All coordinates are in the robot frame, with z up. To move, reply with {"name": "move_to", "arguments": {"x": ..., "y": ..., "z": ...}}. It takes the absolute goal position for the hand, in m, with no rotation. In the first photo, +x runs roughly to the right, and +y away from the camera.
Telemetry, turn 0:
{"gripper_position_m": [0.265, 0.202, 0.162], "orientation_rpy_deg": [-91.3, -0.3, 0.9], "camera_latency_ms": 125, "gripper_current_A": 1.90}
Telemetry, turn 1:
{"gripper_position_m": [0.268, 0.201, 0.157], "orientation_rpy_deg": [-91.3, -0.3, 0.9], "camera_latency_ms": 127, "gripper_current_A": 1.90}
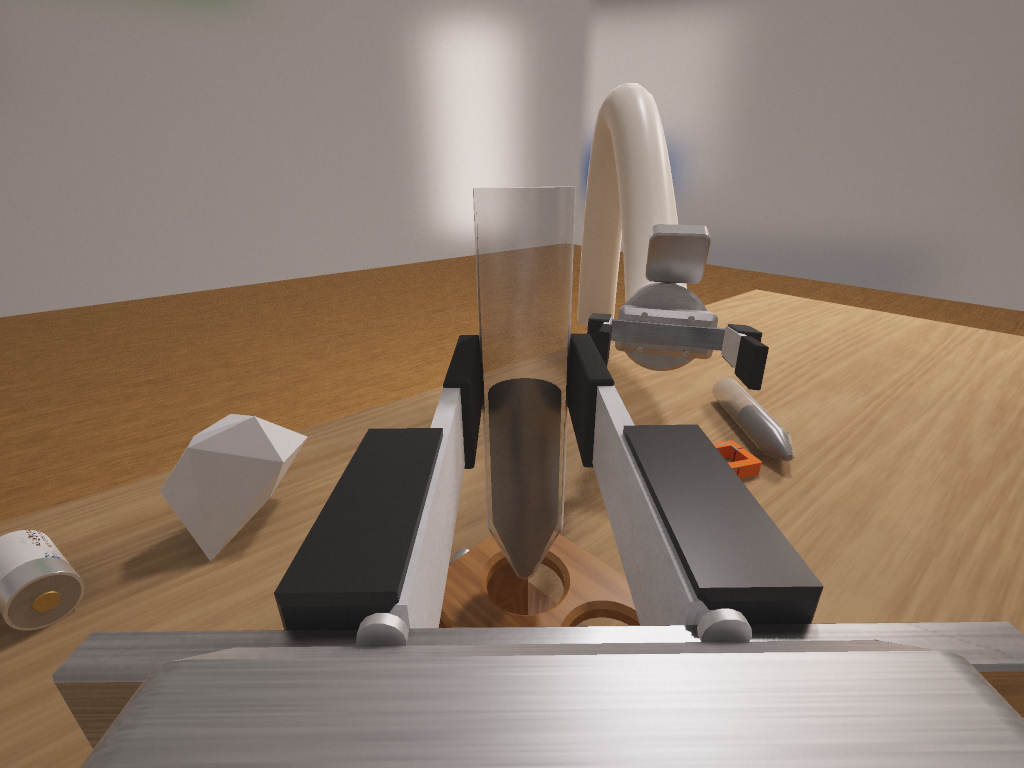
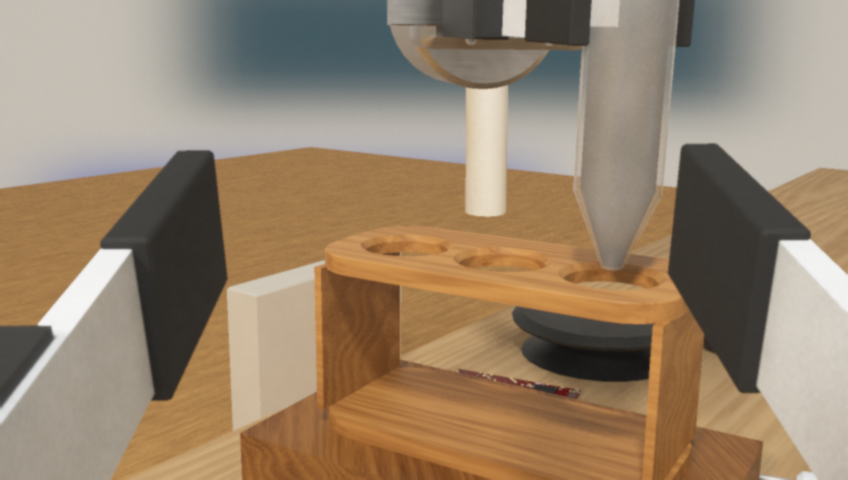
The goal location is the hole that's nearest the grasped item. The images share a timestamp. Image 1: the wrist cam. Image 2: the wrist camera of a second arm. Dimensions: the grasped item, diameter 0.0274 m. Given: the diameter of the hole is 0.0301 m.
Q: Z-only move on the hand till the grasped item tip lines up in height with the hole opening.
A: {"name": "move_to", "arguments": {"x": 0.268, "y": 0.201, "z": 0.154}}

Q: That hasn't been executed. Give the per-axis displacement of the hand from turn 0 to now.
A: [0.003, -0.001, -0.005]

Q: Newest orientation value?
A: [-91.3, -0.3, 0.9]

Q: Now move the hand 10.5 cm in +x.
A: {"name": "move_to", "arguments": {"x": 0.373, "y": 0.201, "z": 0.157}}
